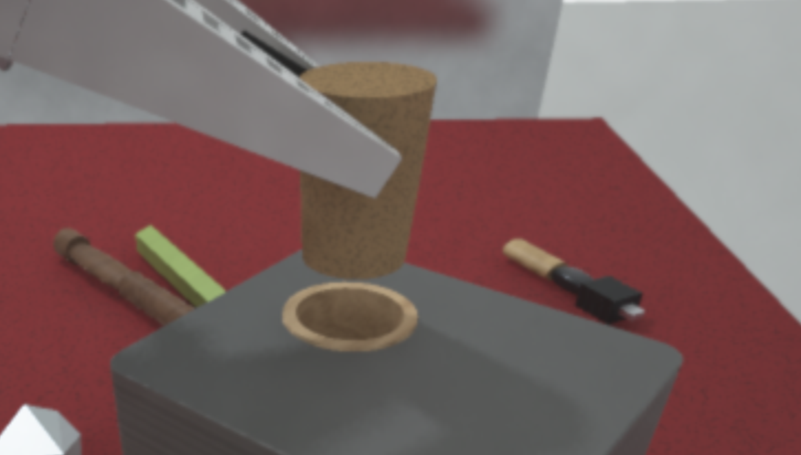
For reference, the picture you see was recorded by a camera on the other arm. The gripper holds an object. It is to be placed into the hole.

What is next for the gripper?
It's lined up and straight, so slide it straight in.

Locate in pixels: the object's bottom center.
(353, 256)

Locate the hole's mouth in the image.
(349, 312)

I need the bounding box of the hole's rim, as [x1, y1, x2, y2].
[295, 287, 404, 340]

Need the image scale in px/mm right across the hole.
4.5

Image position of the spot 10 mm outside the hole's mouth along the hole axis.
(353, 271)

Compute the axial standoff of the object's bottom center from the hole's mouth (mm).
13.6 mm

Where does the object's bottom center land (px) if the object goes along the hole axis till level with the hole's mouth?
(348, 312)
